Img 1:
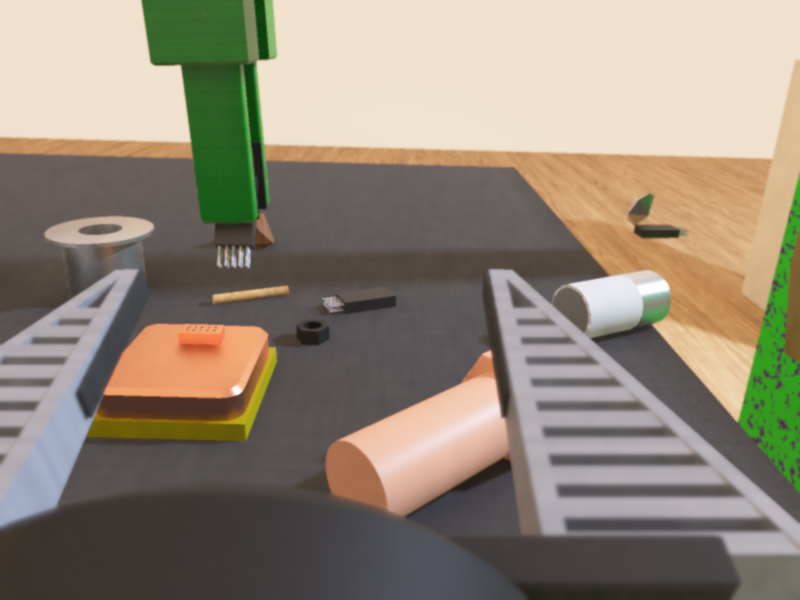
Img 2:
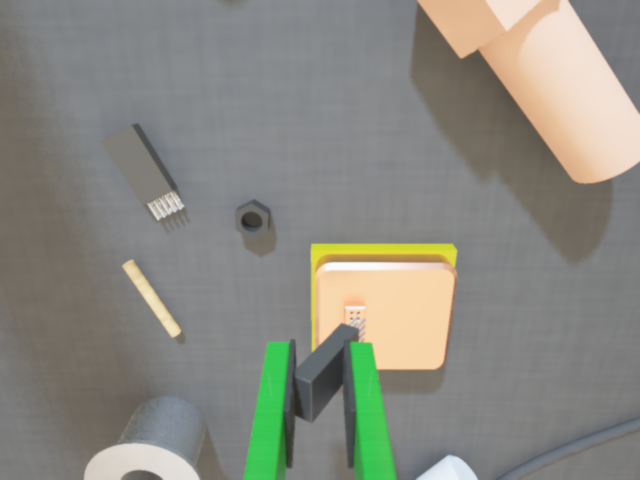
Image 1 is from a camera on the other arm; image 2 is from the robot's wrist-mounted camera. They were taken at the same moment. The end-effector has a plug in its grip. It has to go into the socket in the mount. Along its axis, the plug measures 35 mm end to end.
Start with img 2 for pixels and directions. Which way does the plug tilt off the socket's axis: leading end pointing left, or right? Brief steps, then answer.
Leading end at [360, 331]
30 mm back along its center line: [311, 388]
If it were straight, that would be at [370, 398]
The difference has a component of 58.3 px left
At about 3.82 px/mm, that's 58.3 / 3.82 = 15.3 mm
Its back end leans asin(15.3 / 30) = 31° that way, so its leading end points right
Answer: Right

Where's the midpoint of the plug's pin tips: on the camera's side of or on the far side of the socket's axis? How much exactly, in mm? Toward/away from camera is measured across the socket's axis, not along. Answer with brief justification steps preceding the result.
Img 2: leading end at [360, 331], socket at [354, 324]
Img 1: leading end at [233, 266], socket at [201, 328]
Let g be the gap along the axis, d the offset away from img 2's camera, and s the offset to the right in img 2
s ≈ 1.7 mm
In img 2 it looks 2.4 mm out along the axis: 0.55 g + 0.83 d - 0.01 s = 2.4
In img 1 it looks 21.4 mm out along the axis: 0.92 g + 0.06 d - 0.39 s = 21.4
Solving: g = 24.9 mm, d = -13.6 mm
Answer: 13.6 mm to the camera's side
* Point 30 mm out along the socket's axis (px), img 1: [194, 252]
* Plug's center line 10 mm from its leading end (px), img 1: [234, 240]
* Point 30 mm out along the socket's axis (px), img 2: [361, 376]
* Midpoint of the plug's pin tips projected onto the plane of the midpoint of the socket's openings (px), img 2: [354, 293]
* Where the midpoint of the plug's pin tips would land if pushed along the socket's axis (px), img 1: [237, 328]
